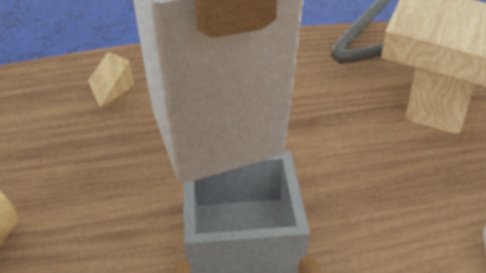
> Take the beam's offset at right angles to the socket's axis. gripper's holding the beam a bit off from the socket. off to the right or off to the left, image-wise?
to the left
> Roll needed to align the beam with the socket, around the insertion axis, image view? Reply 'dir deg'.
cw 15
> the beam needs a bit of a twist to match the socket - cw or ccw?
cw
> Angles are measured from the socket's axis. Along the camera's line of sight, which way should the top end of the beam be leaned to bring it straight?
Away from the camera
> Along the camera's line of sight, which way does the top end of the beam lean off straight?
Toward the camera
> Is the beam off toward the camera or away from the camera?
toward the camera
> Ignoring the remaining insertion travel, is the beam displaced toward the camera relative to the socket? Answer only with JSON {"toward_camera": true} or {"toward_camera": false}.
{"toward_camera": true}
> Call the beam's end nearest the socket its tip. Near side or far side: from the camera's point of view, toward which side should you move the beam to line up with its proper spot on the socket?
Far side
